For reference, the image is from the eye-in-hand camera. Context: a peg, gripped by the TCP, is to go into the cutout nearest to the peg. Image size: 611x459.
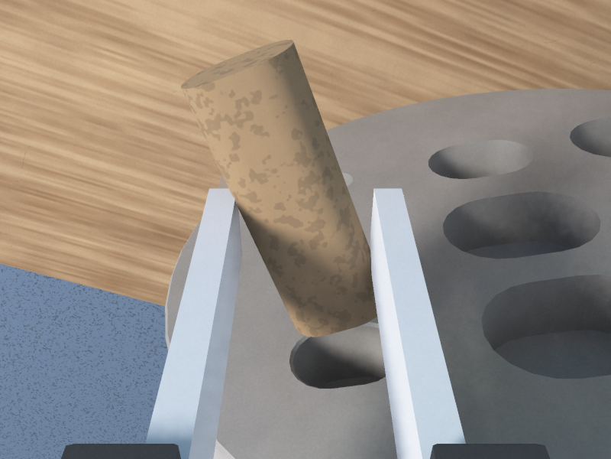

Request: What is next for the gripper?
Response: Tilt the peg's rear end 10° right and 4° toward the camera, pivoting on its tip. Move the peg 4 mm toward the camera. Then push it straight in.
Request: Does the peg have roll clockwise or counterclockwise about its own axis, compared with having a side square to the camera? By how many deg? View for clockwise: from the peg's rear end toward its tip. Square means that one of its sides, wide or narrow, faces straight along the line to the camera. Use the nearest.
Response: 12° clockwise
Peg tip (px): [340, 309]
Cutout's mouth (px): [345, 353]
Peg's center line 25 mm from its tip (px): [312, 244]
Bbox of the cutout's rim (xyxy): [293, 324, 399, 386]
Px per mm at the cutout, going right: 3.1
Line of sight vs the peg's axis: 55°
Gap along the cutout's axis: 15 mm
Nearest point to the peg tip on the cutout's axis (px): [339, 318]
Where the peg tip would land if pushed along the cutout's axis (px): [346, 343]
